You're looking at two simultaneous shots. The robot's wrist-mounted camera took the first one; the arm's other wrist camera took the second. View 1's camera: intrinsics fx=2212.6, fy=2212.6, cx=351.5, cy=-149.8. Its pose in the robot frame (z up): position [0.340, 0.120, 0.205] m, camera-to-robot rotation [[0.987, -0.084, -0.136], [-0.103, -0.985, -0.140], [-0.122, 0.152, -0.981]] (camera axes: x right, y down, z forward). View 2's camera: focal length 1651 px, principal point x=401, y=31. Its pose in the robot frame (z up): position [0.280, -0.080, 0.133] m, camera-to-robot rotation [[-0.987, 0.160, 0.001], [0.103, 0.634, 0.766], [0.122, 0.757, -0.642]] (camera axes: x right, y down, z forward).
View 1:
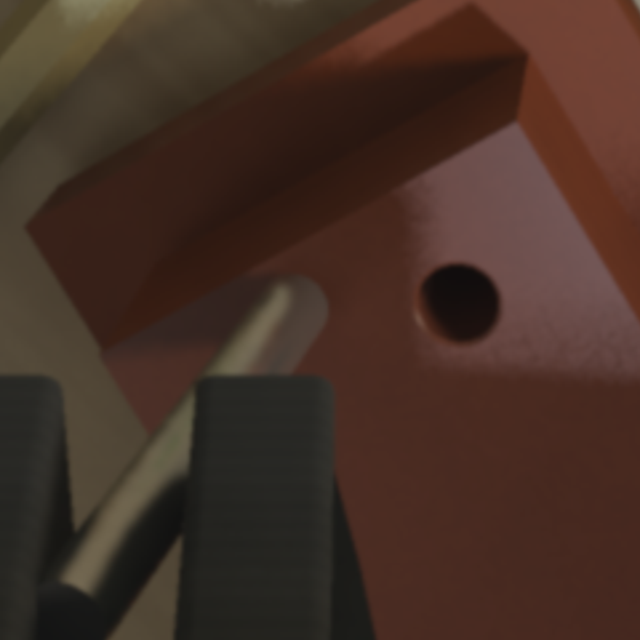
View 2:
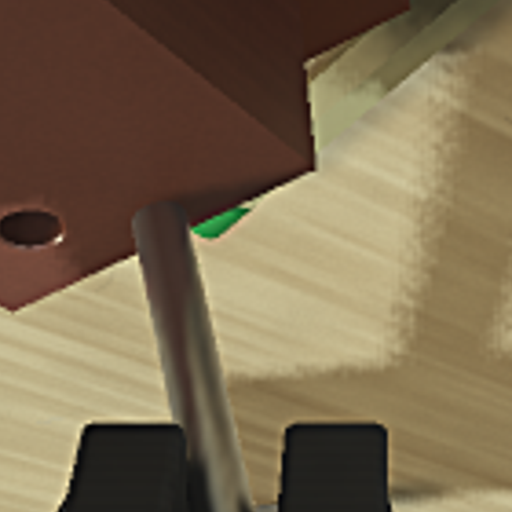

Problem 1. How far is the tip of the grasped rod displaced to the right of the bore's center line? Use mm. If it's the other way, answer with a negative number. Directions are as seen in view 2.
12.9
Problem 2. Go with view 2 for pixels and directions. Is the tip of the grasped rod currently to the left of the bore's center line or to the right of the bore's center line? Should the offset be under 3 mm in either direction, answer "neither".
right
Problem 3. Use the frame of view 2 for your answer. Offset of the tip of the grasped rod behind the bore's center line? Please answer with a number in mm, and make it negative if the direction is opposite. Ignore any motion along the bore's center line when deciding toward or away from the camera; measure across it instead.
-2.4
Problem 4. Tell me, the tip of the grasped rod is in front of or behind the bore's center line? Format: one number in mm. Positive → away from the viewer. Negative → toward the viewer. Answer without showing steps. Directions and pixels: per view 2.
-2.4
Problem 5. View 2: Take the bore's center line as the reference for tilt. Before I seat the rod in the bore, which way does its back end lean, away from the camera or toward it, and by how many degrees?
Toward the camera, by 4 degrees.
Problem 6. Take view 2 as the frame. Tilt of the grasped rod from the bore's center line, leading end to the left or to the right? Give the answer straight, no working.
left
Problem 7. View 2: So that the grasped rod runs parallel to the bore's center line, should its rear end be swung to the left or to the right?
left
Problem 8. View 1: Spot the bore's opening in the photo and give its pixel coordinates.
x=457, y=304
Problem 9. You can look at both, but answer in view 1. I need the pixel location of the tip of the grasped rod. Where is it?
x=294, y=306
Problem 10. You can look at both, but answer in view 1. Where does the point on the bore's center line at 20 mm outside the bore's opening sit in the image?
x=436, y=403
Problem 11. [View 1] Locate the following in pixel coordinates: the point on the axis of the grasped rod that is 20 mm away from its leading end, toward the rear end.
x=214, y=416
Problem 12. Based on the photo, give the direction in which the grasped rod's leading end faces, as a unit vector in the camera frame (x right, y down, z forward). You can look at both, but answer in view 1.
[0.26, -0.20, 0.94]
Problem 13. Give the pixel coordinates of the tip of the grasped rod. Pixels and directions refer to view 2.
x=159, y=219
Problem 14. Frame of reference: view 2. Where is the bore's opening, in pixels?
x=30, y=230
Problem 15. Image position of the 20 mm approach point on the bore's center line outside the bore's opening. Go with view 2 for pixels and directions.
x=25, y=407
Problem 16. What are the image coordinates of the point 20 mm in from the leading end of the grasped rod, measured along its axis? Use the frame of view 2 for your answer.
x=194, y=383
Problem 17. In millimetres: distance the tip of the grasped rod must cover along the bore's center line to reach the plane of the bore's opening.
0.6 mm
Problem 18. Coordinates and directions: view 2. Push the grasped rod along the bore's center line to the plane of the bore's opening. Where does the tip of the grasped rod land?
x=159, y=214
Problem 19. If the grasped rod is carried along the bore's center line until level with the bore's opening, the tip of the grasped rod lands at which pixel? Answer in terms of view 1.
x=295, y=304
